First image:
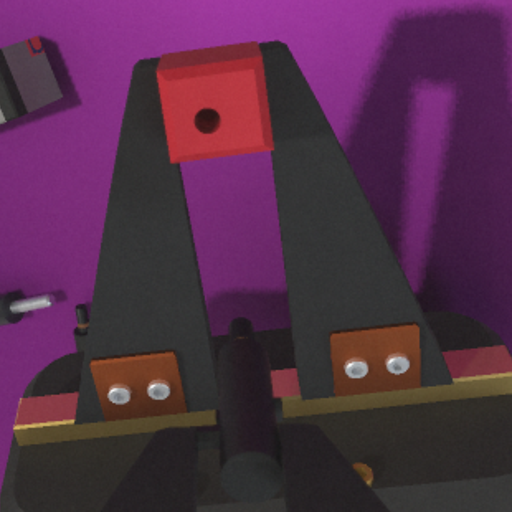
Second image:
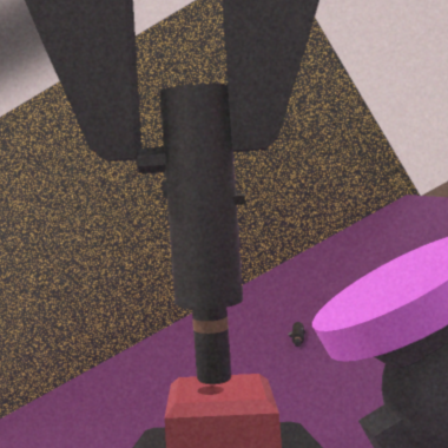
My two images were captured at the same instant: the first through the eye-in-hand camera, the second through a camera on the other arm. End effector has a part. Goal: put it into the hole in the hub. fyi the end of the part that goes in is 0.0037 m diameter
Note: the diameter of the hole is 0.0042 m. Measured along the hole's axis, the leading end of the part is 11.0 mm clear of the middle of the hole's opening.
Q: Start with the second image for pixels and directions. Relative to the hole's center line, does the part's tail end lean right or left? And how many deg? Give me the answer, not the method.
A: 0°

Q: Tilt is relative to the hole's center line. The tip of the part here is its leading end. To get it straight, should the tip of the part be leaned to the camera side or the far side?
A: Lean it 4° to the camera side.

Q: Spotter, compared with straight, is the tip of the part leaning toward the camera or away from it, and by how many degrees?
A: Away from the camera, 4°

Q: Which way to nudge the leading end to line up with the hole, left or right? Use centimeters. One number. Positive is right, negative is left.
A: -0.06

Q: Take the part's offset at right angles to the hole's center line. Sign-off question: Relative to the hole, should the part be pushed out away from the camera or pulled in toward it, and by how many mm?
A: Out away from the camera, 29.6 mm
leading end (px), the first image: [240, 327]
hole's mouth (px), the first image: [207, 121]
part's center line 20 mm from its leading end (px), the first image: [247, 416]
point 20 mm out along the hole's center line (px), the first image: [206, 160]
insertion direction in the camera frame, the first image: [0.04, -0.23, 0.97]
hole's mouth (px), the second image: [210, 390]
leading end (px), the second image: [214, 378]
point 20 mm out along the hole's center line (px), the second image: [202, 261]
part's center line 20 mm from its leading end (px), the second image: [201, 189]
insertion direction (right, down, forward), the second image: [0.07, 1.00, -0.03]
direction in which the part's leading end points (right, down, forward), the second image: [0.07, 1.00, 0.03]
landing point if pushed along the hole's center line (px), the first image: [238, 293]
